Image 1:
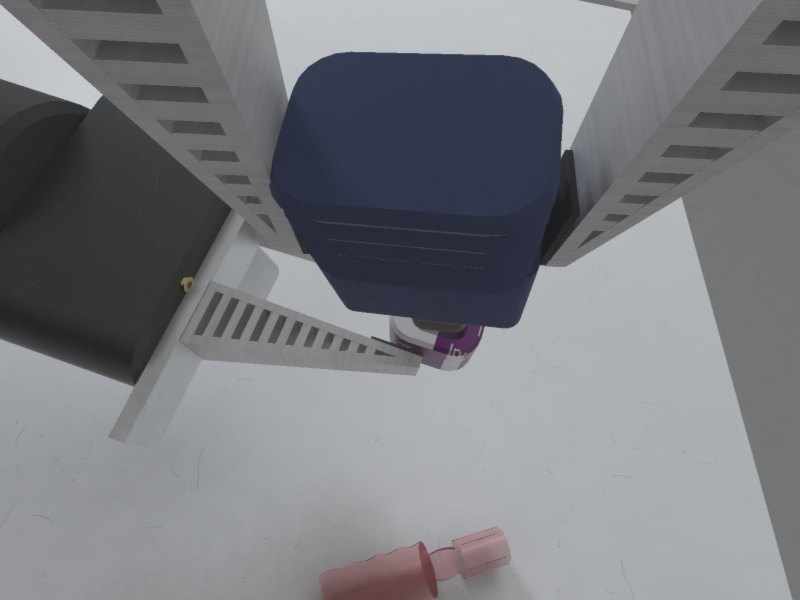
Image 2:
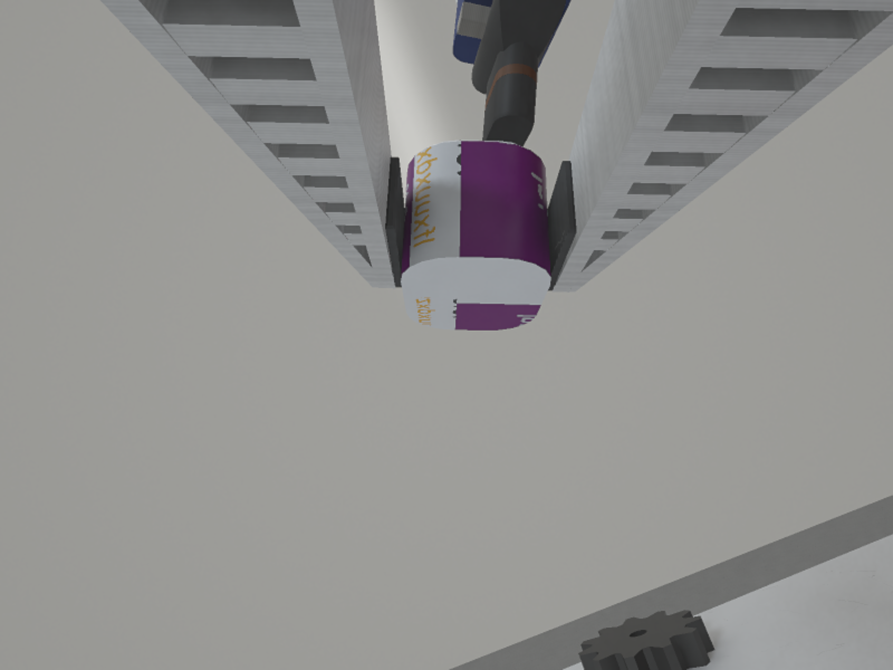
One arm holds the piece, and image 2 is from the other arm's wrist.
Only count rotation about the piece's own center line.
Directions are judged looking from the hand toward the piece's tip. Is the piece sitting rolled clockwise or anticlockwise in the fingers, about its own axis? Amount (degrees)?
clockwise, 6°
